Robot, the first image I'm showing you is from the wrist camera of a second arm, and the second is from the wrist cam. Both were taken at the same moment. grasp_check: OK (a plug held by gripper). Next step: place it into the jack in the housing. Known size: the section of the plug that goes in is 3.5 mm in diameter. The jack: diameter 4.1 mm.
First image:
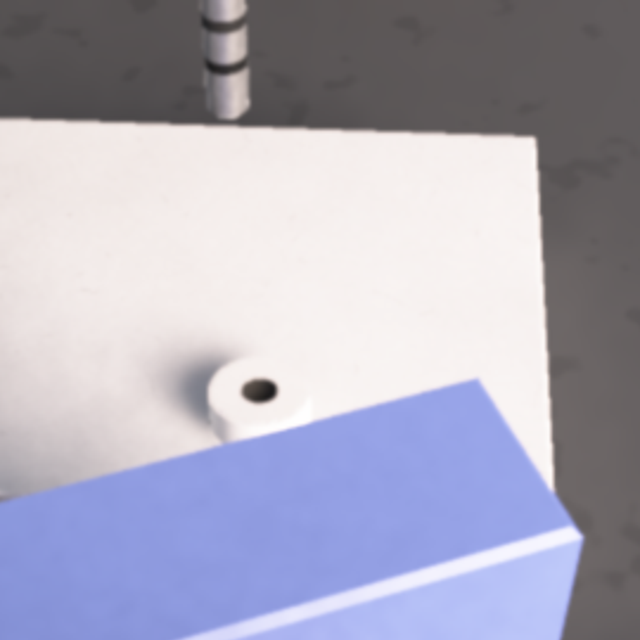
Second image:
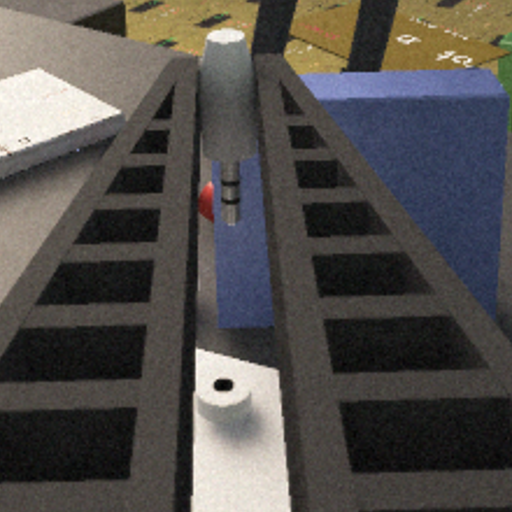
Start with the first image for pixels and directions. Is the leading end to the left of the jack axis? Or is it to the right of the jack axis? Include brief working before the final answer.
Leading end at (227, 110), jack at (259, 391)
Gap along the axis ≈ 33.6 mm
Pushed straight in, it lands at (242, 409)
Its miss has a component of 17.5 px to the left
Scale that way ≈ 9.65 px/mm
Offset = 17.5 / 9.65 = 1.8 mm
Answer: left
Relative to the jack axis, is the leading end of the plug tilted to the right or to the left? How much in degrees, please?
0°
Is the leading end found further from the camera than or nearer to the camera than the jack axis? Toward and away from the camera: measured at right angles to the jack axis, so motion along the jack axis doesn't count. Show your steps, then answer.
The first image: leading end at (227, 110), jack at (259, 391)
The second image: leading end at (231, 220), jack at (223, 385)
Let g be the gap along the axis, d the offset away from the first image's camera, and s the offset to the right in the first image
s ≈ -1.8 mm
In the first image it looks 23.1 mm out along the axis: 0.74 g + 0.67 d + 0.01 s = 23.1
In the second image it looks 27.0 mm out along the axis: 0.77 g - 0.61 d + 0.2 s = 27.0
Solving: g = 33.5 mm, d = -2.5 mm
Answer: nearer
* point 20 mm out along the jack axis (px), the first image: (253, 227)
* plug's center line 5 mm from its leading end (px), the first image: (225, 54)
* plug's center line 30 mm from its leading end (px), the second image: (226, 63)
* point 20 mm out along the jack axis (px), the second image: (220, 293)
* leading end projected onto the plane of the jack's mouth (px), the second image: (236, 377)
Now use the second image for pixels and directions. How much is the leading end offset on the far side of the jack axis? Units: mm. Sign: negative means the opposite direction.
1.9
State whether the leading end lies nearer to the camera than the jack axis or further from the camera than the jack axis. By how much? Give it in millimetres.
further, 1.9 mm
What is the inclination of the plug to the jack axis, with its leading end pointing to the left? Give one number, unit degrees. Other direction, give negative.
0
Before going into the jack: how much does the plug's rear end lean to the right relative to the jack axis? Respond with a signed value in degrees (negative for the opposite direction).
0
